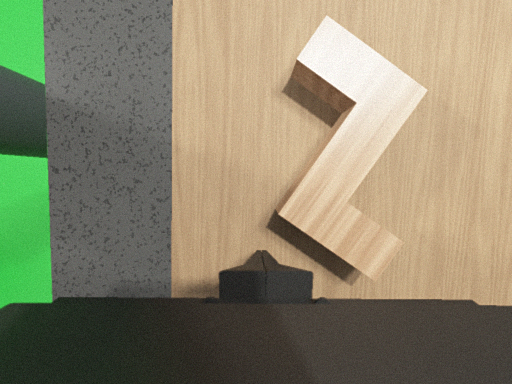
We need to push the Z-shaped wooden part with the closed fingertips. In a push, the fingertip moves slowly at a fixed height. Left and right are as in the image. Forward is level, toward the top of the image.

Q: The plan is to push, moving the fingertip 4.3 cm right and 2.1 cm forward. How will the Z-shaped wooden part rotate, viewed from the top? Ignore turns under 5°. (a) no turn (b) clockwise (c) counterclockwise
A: c
